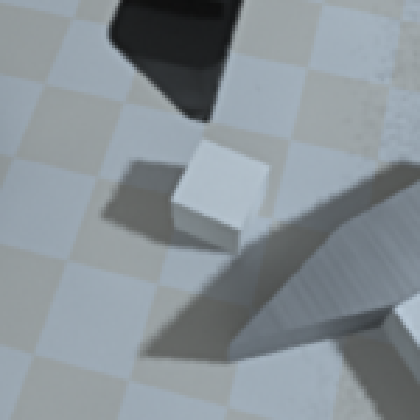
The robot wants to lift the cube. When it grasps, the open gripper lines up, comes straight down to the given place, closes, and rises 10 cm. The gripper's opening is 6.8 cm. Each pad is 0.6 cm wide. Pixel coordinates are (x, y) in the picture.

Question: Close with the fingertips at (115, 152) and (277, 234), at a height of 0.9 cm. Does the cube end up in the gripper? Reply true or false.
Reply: true
